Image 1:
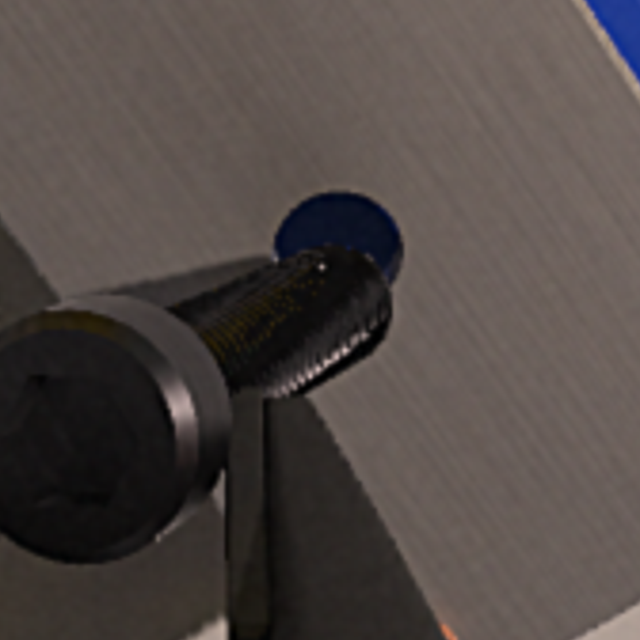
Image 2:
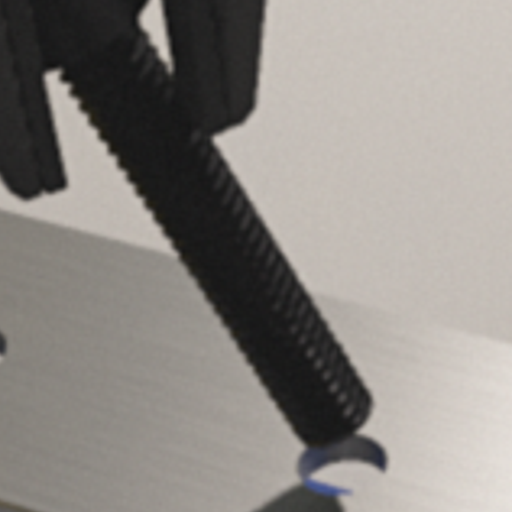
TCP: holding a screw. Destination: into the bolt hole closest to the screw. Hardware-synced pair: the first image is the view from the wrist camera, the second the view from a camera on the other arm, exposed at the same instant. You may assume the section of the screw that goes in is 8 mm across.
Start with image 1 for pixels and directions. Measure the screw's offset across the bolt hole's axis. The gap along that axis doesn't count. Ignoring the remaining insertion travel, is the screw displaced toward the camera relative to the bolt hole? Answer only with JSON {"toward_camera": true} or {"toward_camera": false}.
{"toward_camera": false}
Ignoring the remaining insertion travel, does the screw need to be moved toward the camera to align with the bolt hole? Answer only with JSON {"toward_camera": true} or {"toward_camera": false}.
{"toward_camera": true}
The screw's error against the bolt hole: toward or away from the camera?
Away
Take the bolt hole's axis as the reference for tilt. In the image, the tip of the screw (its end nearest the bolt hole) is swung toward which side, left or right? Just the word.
right
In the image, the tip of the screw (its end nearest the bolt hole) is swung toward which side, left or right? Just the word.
right
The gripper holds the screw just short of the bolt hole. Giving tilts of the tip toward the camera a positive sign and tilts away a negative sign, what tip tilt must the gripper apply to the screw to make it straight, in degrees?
+16°
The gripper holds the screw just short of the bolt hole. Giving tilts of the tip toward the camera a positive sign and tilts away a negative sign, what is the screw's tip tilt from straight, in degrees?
-16°
